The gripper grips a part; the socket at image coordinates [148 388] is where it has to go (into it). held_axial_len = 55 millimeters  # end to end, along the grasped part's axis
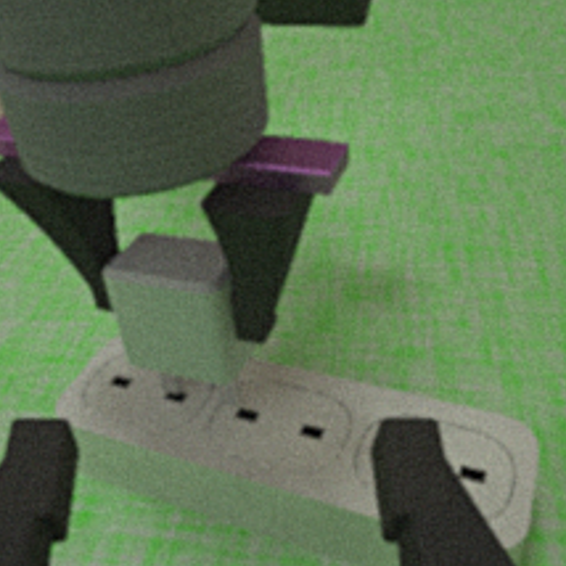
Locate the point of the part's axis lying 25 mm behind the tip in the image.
[190, 338]

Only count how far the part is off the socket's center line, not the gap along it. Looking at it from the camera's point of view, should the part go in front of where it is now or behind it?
behind

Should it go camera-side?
No.

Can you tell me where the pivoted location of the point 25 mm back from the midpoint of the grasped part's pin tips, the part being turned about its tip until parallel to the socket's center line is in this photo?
[193, 338]

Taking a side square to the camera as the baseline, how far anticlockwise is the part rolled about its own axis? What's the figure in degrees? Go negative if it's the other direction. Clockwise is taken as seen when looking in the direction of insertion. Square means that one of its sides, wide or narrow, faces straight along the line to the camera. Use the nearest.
-34

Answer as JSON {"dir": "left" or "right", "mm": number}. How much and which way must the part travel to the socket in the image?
{"dir": "left", "mm": 17.5}

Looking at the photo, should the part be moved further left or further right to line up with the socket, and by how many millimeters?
Further left, 17.5 mm

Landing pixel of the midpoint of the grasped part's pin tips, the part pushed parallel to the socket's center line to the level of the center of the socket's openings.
[202, 399]

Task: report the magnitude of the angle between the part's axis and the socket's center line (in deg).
2
